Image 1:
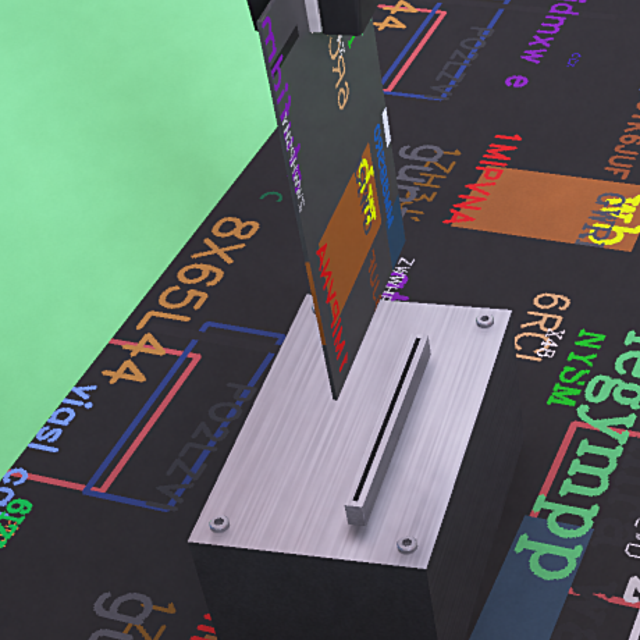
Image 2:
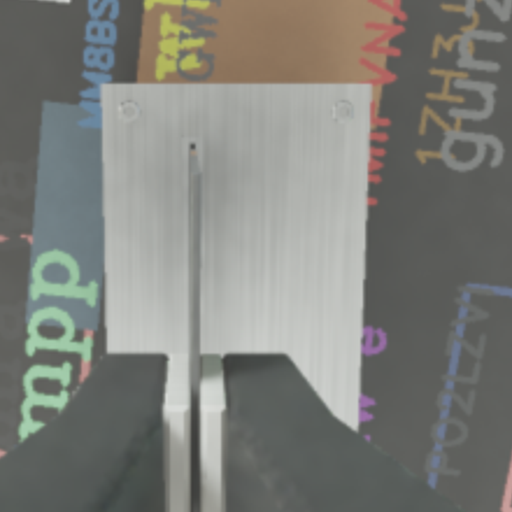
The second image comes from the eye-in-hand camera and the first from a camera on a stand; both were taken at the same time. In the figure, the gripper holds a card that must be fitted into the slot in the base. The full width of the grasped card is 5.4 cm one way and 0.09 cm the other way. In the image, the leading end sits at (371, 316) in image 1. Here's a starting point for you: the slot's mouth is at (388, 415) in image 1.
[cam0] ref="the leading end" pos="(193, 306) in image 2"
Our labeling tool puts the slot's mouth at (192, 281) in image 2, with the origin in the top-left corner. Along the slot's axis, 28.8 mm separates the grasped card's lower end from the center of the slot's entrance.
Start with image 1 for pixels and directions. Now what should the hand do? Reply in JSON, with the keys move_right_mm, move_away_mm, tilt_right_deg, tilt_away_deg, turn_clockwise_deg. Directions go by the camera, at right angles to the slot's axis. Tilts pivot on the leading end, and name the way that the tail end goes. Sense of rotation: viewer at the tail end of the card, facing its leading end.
{"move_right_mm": 0.0, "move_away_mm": -0.1, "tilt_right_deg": 0, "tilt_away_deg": 0, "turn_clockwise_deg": 0}
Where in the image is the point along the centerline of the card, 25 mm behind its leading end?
(355, 221)
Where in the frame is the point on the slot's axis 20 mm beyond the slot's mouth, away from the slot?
(377, 347)
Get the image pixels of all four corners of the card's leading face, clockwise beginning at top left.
(400, 244), (404, 244), (339, 396), (335, 396)
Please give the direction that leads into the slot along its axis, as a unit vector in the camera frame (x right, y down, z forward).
[0.08, 0.75, 0.66]
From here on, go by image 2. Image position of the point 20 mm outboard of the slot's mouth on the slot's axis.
(192, 298)
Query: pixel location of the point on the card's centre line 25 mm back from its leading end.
(193, 334)
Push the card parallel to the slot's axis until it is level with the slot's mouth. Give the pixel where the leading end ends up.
(193, 282)
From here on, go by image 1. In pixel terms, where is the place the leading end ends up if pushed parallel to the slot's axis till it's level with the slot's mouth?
(388, 414)
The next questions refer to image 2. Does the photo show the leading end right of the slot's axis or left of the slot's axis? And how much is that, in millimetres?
0.1 mm right
